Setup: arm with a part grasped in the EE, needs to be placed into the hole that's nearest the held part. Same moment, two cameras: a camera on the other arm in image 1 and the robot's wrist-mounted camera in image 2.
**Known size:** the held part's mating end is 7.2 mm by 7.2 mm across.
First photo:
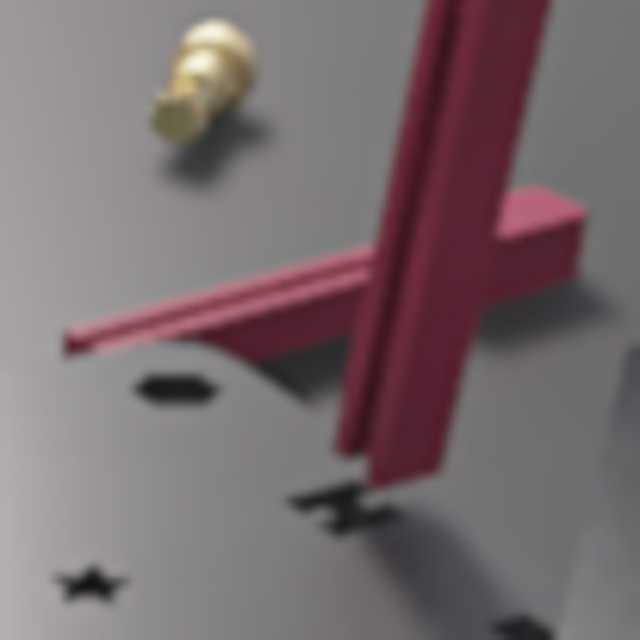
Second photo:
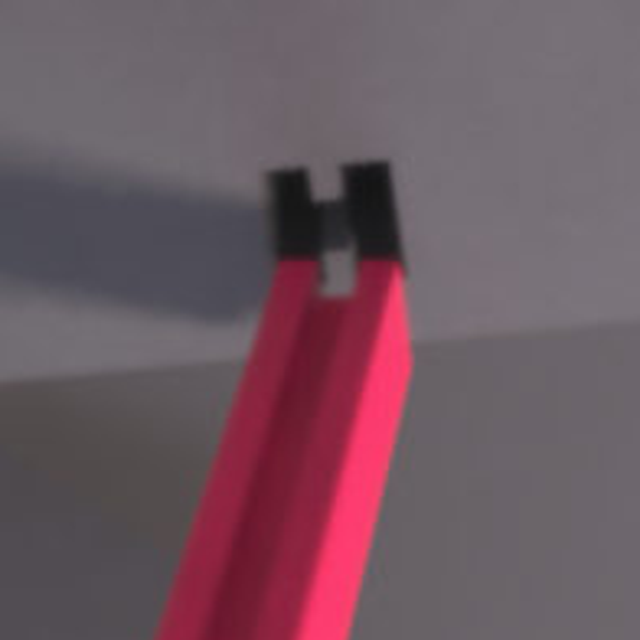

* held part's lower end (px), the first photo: x=386, y=461
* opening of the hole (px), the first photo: x=346, y=507
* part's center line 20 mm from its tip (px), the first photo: x=428, y=274
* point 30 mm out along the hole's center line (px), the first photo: x=378, y=198
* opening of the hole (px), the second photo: x=332, y=225
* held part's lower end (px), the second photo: x=346, y=314
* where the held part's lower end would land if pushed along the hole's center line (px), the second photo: x=345, y=285
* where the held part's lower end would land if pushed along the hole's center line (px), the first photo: x=383, y=495
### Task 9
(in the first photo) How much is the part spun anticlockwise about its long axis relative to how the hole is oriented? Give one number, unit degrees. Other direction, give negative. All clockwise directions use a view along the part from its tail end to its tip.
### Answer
-1
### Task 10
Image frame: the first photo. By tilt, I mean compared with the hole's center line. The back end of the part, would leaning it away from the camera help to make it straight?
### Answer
Yes
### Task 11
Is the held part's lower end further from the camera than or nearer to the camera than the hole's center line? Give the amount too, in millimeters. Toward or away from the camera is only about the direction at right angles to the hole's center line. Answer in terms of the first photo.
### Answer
2.9 mm further
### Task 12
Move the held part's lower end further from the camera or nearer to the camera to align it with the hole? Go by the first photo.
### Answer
nearer
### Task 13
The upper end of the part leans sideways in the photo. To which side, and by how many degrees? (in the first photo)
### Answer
Right, 5°
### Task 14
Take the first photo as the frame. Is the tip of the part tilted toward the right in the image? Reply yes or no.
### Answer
no
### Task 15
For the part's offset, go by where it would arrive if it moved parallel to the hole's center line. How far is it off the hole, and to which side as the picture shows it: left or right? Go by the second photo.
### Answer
0.8 mm to the right
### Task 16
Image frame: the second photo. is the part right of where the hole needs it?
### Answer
yes
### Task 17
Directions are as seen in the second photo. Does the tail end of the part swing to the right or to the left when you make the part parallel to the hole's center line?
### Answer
right
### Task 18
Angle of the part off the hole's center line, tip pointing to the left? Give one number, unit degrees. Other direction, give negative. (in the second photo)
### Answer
-9
